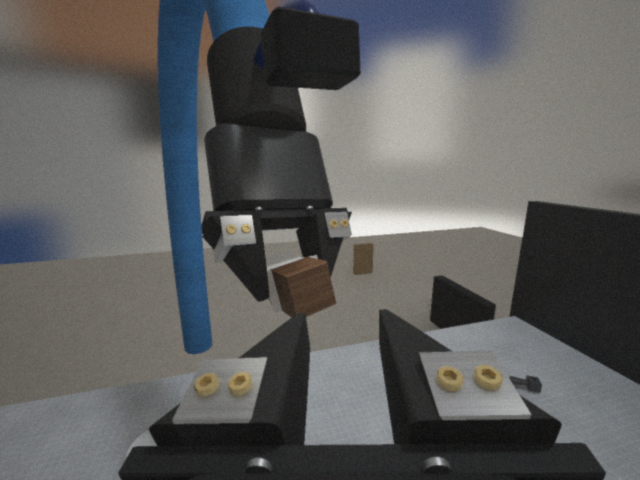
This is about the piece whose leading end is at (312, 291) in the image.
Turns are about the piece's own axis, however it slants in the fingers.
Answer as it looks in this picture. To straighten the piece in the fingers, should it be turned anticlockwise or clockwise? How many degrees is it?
clockwise, 12.0°
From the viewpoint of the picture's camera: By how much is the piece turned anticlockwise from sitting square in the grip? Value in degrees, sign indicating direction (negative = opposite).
12.0
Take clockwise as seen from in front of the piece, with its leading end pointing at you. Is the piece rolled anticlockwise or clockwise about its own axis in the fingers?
anticlockwise
